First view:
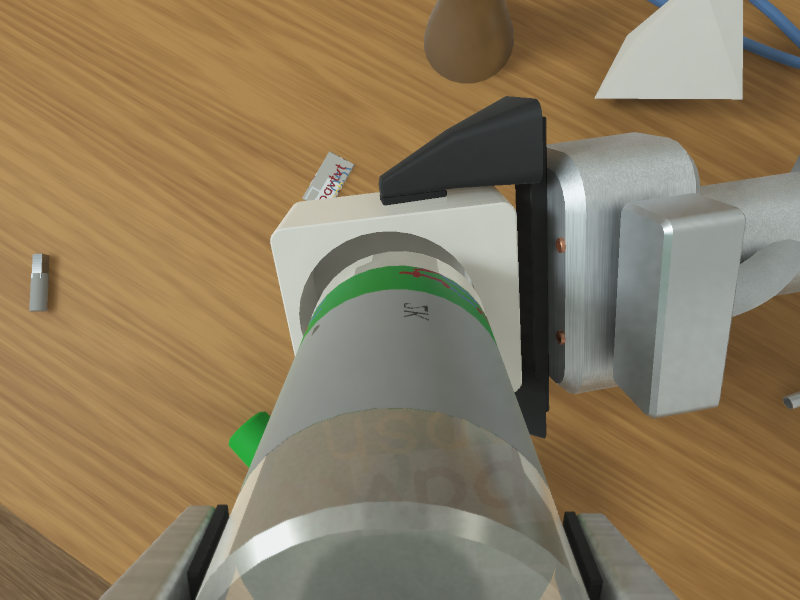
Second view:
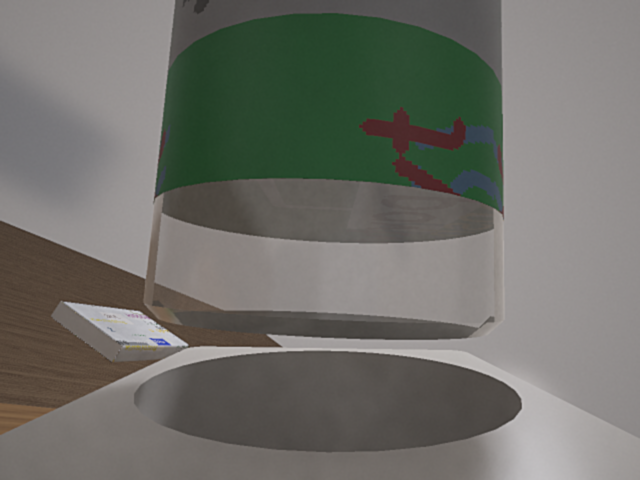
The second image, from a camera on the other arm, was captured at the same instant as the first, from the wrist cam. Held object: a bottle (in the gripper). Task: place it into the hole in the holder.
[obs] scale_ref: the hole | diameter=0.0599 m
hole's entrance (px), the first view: (389, 318)
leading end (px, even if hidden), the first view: (399, 333)
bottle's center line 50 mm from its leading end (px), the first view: (397, 423)
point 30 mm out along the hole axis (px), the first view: (389, 362)
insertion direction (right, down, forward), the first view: [-0.02, -0.39, 0.92]
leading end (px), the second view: (323, 320)
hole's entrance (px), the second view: (327, 379)
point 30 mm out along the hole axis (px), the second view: (330, 205)
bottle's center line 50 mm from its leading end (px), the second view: (336, 40)
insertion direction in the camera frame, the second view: [-0.01, 0.99, -0.11]
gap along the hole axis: 10.2 mm
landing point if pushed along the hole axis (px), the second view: (322, 384)
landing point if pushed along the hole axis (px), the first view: (399, 319)
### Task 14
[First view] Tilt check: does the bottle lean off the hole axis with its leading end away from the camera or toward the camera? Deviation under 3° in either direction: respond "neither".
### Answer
neither
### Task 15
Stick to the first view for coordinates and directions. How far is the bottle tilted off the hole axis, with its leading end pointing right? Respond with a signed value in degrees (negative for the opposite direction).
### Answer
1
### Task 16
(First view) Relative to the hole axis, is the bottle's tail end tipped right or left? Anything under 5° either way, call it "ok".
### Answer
ok
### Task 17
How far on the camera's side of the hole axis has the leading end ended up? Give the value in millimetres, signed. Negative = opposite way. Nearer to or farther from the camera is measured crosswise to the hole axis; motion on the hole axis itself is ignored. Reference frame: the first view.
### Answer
-0.5
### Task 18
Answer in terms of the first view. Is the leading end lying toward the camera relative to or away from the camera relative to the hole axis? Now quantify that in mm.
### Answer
away, 0.5 mm
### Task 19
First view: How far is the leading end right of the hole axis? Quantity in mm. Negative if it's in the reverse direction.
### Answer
3.3
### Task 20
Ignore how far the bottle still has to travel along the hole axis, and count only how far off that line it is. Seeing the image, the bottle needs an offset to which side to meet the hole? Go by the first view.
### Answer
The left
